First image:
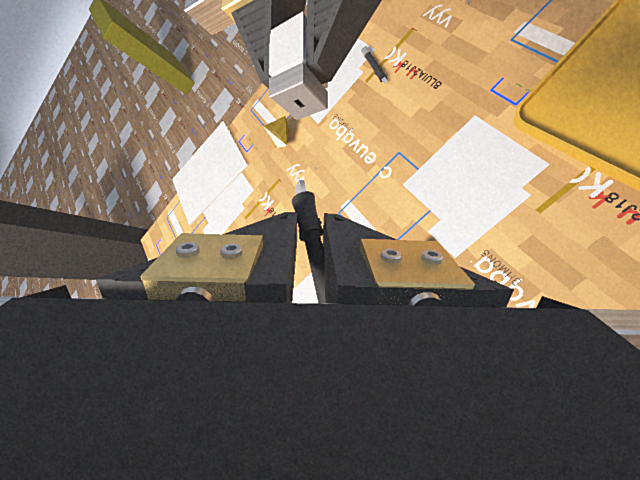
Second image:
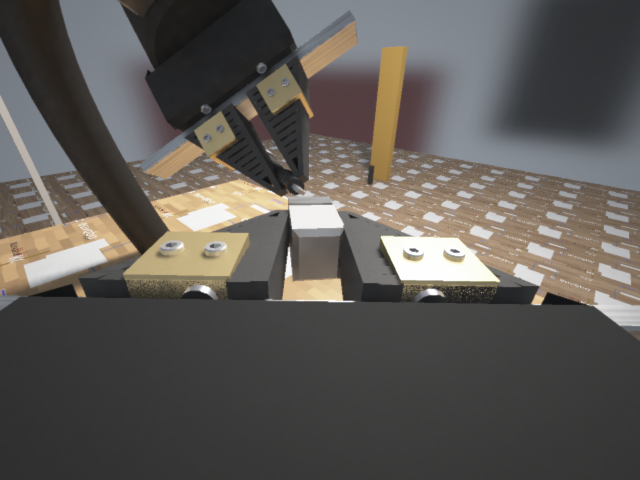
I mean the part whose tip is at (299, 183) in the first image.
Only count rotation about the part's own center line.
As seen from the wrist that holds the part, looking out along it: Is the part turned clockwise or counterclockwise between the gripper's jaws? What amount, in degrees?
Clockwise, 22°
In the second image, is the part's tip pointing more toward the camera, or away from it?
Toward
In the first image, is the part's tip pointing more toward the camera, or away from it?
Away
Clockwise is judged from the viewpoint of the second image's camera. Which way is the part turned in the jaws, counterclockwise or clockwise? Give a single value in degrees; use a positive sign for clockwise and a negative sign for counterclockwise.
-22
